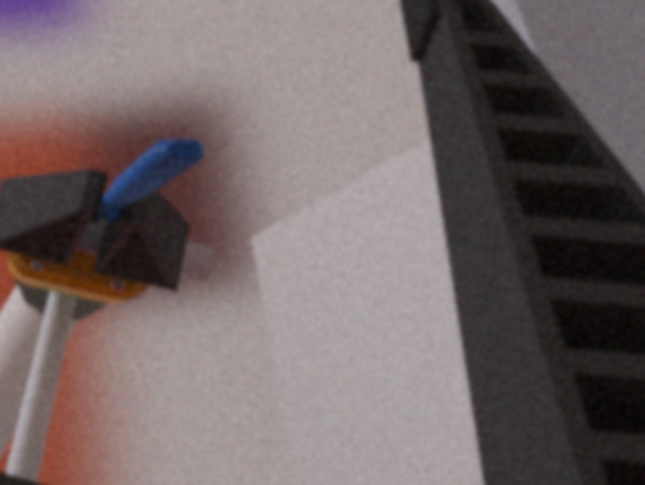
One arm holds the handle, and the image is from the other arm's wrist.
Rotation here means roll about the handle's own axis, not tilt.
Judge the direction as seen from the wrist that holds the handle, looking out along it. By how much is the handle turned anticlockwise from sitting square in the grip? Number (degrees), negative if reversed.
-18
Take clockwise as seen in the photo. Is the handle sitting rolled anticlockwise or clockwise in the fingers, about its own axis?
Anticlockwise
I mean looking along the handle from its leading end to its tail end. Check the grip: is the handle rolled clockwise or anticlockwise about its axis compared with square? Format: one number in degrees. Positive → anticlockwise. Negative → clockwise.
18
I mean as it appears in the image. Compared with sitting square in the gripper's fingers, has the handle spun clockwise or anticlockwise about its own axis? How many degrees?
Anticlockwise, 18°
